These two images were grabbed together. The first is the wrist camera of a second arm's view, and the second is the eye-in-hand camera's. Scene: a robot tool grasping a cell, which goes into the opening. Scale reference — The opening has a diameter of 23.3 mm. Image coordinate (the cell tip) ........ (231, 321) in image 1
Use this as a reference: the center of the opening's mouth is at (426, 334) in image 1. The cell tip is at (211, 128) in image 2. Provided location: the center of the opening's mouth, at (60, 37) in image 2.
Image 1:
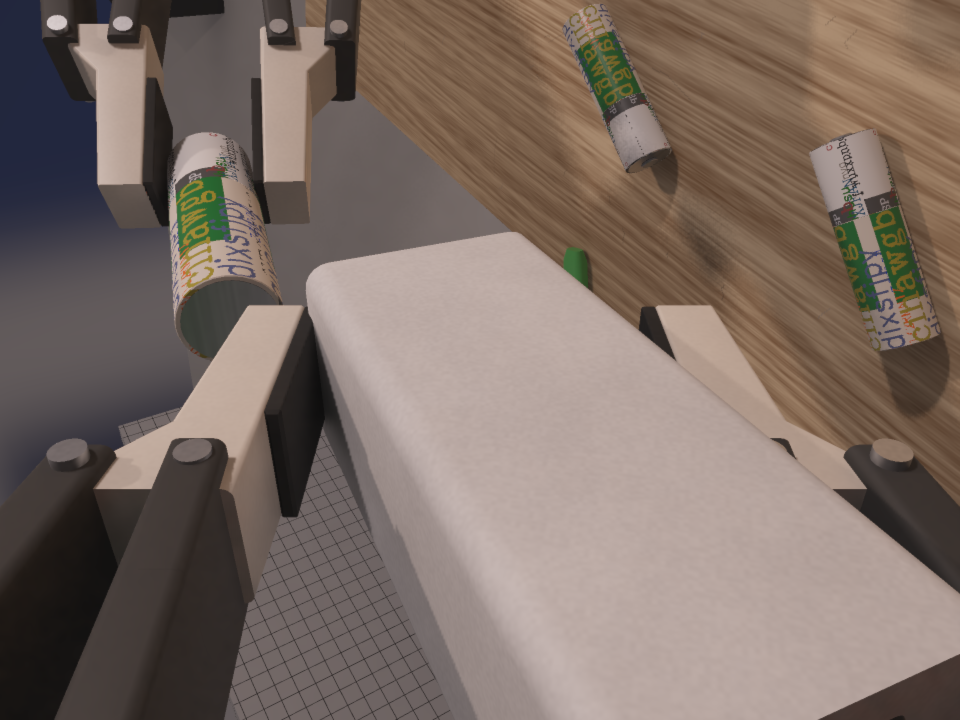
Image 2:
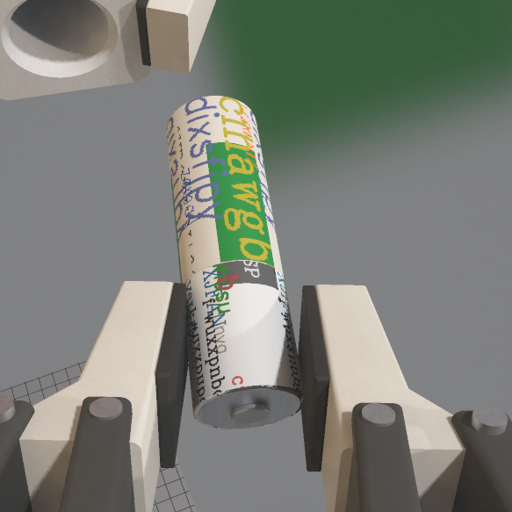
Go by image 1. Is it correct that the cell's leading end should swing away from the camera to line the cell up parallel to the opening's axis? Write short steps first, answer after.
Leading end at (231, 321)
50 mm back along its center line: (214, 205)
If it were straight, that would be at (198, 231)
The difference has a component of 16.9 px toward the camera
At about 4.03 px/mm, that's 16.9 / 4.03 = 4.2 mm
Its tail end leans asin(4.2 / 50) = 5° that way, so its leading end points away from the camera
So: No
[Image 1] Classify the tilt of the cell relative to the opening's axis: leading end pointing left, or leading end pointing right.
Left
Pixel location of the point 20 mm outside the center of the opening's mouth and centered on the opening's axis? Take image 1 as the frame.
(391, 288)
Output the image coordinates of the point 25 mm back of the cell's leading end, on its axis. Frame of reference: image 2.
(223, 215)
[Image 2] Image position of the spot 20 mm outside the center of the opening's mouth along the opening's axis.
(71, 105)
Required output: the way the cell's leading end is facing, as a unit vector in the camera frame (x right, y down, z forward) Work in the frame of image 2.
[-0.11, -0.87, 0.48]
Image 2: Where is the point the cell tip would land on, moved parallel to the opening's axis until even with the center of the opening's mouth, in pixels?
(189, 35)
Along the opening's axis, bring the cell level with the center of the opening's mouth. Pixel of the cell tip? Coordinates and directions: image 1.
(257, 395)
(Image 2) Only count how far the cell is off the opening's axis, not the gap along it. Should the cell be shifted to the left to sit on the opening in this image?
Yes
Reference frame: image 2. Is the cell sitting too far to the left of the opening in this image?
No
